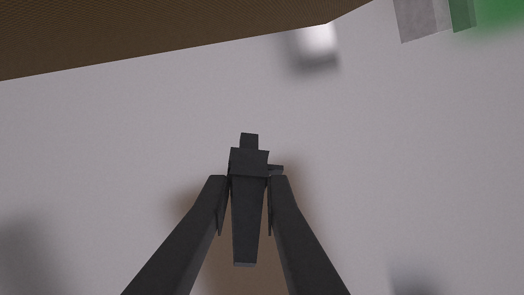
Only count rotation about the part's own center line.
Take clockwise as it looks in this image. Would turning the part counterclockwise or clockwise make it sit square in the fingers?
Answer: counterclockwise

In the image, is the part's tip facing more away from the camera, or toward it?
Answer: away
